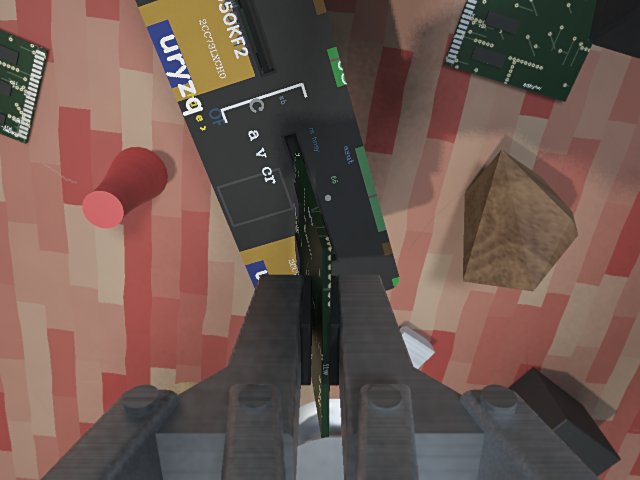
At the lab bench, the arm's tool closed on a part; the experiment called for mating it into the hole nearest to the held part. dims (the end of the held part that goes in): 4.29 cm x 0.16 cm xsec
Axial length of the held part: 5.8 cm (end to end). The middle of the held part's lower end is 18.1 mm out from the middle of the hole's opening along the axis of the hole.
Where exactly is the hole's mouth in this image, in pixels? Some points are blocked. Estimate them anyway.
(311, 202)

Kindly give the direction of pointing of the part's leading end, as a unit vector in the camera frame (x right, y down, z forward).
[-0.13, -0.44, 0.89]

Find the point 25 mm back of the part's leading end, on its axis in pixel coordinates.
(307, 265)

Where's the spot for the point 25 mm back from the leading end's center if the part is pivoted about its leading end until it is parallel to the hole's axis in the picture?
(296, 263)

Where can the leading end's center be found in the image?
(298, 223)

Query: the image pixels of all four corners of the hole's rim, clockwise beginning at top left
(283, 137), (295, 133), (337, 261), (326, 264)

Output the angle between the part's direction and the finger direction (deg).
8

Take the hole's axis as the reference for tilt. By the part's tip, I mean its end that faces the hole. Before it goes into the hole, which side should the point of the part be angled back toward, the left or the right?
It should be angled back toward the right.

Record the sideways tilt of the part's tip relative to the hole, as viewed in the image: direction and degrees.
Left, 6°

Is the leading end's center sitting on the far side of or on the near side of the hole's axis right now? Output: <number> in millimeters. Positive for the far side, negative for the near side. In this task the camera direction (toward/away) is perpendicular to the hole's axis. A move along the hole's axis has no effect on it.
-0.1

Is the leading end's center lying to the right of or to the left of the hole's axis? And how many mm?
4.2 mm left

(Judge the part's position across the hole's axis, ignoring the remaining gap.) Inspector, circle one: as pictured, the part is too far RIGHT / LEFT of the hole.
Left

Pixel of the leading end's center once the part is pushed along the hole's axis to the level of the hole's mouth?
(298, 202)

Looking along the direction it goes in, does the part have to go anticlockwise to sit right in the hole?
Yes

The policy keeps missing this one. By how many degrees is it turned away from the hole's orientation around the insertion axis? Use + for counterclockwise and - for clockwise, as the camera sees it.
-17°

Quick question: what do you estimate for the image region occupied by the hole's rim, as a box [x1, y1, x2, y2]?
[283, 133, 337, 264]

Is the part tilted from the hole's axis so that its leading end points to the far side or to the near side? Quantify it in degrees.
2 degrees to the near side
